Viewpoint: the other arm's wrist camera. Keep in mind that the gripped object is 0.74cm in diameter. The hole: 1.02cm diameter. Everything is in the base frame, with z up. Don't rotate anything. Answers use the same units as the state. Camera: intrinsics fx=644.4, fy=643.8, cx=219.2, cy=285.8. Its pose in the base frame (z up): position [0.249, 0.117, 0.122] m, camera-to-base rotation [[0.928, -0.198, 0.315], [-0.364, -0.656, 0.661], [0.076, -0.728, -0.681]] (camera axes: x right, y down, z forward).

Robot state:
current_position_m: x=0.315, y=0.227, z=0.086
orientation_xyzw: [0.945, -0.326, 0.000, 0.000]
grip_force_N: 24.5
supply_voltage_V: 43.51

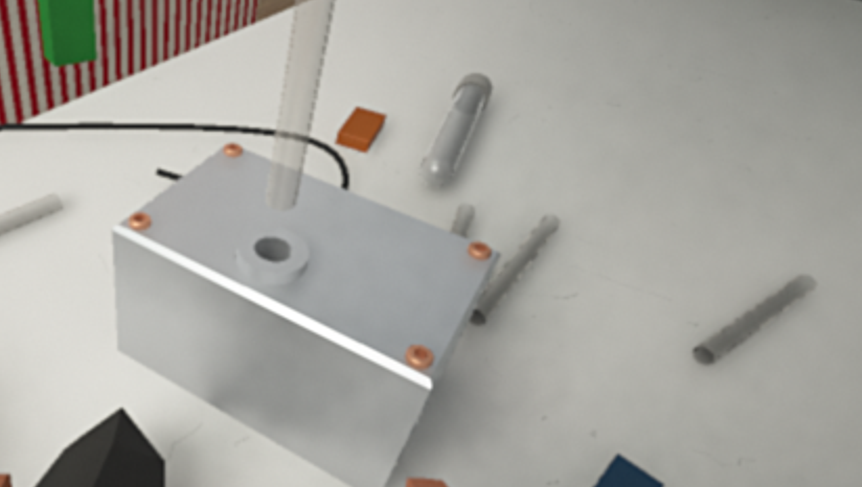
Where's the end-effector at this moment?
x=0.315, y=0.227, z=0.086

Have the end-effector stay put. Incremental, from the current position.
x=0.000, y=0.000, z=0.000

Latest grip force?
24.5 N
